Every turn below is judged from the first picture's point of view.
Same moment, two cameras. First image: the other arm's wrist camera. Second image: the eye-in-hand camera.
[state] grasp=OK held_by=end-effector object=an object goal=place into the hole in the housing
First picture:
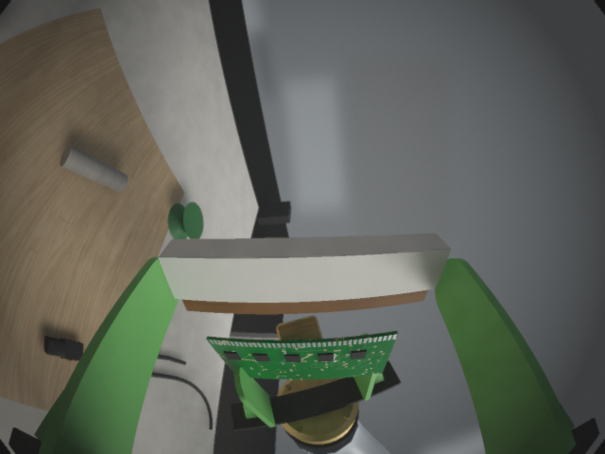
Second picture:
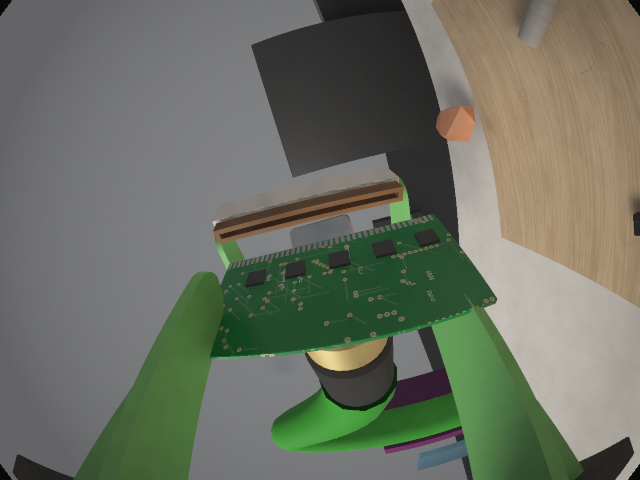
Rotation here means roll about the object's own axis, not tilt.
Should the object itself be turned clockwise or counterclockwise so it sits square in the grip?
Counterclockwise
